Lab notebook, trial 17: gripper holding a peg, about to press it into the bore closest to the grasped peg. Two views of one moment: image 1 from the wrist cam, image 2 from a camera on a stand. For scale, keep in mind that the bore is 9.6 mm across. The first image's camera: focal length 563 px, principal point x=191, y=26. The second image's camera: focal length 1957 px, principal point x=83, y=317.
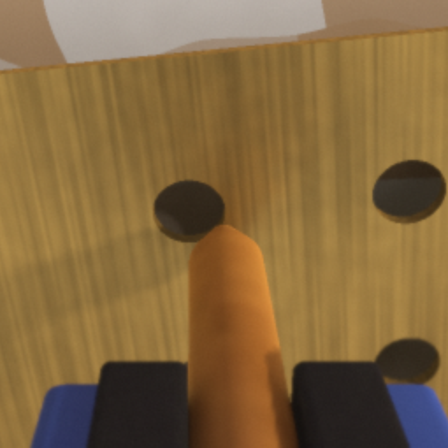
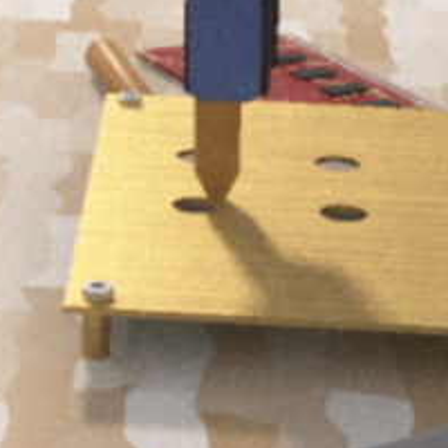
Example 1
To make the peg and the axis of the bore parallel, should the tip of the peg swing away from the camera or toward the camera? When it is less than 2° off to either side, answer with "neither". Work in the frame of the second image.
neither
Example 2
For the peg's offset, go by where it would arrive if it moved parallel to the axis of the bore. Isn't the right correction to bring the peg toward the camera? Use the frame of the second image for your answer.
Yes
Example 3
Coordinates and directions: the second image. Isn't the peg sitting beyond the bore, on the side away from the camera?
Yes
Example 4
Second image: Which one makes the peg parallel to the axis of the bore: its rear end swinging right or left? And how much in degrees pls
2.7° right
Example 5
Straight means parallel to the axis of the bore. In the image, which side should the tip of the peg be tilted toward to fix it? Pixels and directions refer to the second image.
Left
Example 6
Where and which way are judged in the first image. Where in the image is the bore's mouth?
x=189, y=212
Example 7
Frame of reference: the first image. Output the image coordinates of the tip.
x=223, y=236
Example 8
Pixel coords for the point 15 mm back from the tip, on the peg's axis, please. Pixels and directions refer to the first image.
x=231, y=321
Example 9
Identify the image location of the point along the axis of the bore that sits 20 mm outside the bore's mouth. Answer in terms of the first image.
x=188, y=337
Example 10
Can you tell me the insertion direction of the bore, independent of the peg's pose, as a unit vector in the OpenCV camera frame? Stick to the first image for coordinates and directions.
[0.00, -0.30, 0.96]
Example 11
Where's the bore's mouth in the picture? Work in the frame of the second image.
x=195, y=205
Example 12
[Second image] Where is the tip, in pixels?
x=217, y=197
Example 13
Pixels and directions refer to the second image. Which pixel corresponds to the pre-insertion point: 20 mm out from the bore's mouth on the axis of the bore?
x=201, y=107
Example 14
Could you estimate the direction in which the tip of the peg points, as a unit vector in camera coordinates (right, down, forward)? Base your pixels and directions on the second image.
[0.02, 0.91, 0.40]
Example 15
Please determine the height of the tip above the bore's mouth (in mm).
0
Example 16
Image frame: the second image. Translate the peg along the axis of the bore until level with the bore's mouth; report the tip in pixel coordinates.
x=216, y=198
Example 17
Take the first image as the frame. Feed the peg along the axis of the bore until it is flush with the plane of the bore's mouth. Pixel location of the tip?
x=223, y=235
